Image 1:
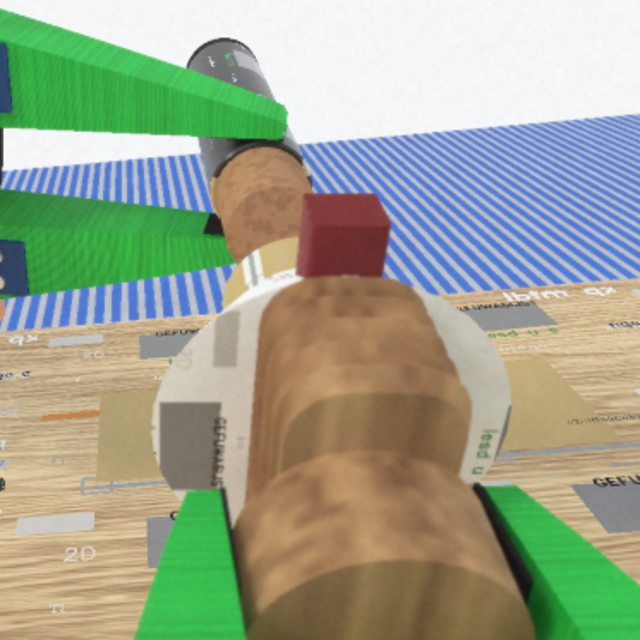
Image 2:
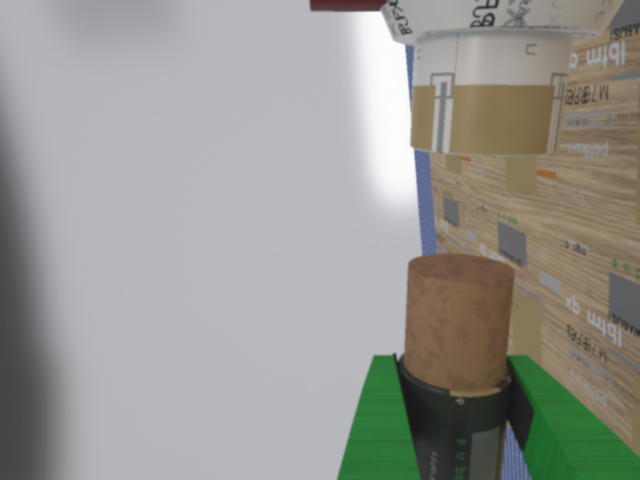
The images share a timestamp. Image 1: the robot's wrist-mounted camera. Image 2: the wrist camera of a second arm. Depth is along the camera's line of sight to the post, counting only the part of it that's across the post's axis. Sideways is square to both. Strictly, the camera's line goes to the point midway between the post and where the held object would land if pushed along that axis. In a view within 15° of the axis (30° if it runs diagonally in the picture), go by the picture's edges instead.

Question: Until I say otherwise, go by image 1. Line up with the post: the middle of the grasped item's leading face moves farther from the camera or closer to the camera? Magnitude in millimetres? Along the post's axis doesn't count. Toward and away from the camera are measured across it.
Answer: closer, 2.9 mm

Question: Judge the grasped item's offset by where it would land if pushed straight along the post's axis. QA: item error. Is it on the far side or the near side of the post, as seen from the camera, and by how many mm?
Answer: Far side, 2.9 mm

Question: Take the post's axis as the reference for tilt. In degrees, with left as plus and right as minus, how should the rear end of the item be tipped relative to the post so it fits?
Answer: -2.4°
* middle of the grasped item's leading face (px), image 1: [295, 301]
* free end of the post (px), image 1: [275, 232]
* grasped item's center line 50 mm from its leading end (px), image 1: [337, 467]
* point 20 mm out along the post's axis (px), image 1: [290, 275]
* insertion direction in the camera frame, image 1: [-0.01, -0.54, 0.84]
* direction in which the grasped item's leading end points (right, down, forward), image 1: [0.03, -0.54, 0.84]
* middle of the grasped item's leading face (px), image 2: [481, 148]
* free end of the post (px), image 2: [459, 266]
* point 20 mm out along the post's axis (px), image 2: [465, 177]
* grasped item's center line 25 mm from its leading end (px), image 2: [492, 20]
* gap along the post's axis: 26.0 mm
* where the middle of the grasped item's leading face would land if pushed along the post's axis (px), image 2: [472, 266]
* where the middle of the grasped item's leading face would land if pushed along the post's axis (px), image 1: [276, 243]
